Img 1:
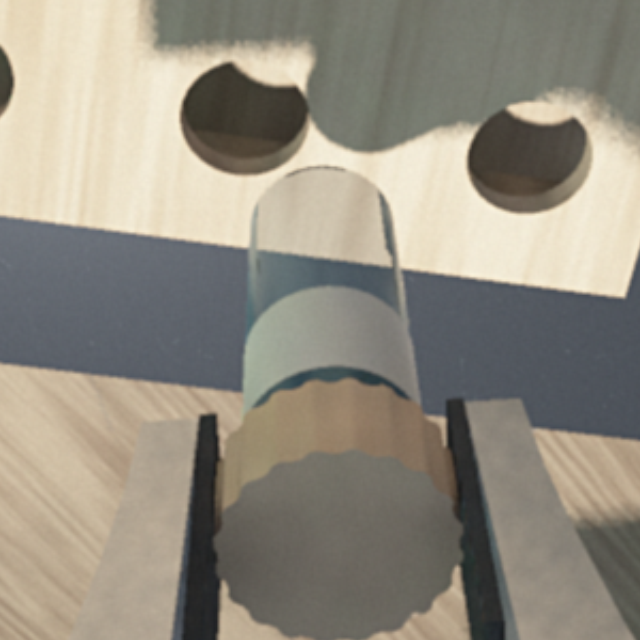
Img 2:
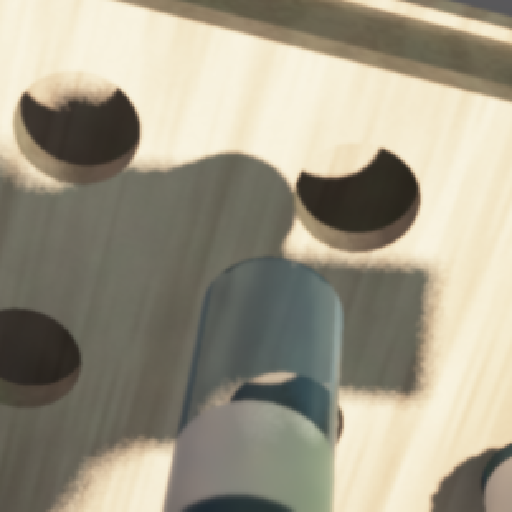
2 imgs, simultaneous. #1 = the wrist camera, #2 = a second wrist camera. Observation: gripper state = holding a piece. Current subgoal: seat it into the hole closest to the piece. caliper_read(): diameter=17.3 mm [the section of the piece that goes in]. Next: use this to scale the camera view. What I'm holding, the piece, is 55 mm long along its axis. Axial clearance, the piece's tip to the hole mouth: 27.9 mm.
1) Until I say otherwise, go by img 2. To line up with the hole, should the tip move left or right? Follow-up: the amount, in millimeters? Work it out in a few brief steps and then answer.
Tip at (272, 311), hole at (357, 198)
Gap along the axis ≈ 27.9 mm
Pushed straight in, it lands at (283, 190)
Its miss has a component of 74.0 px left
Scale that way ≈ 7.17 px/mm
Offset = 74.0 / 7.17 = 10.3 mm
Answer: Right, 10.3 mm

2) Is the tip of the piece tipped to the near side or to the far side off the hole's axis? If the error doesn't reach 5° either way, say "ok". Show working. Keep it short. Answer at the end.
Tip at (272, 311)
30 mm back along its center line: (250, 489)
If it were straight, that would be at (256, 487)
The difference has a component of 1.8 px to the far side
At about 7.66 px/mm, that's 1.8 / 7.66 = 0.2 mm
Its rear end leans asin(0.2 / 30) = 0° that way
Answer: ok
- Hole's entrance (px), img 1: (244, 119)
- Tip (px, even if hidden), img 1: (321, 225)
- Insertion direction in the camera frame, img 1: [-0.04, -0.43, 0.90]
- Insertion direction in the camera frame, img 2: [0.03, -0.36, 0.93]
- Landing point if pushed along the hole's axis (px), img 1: (320, 119)
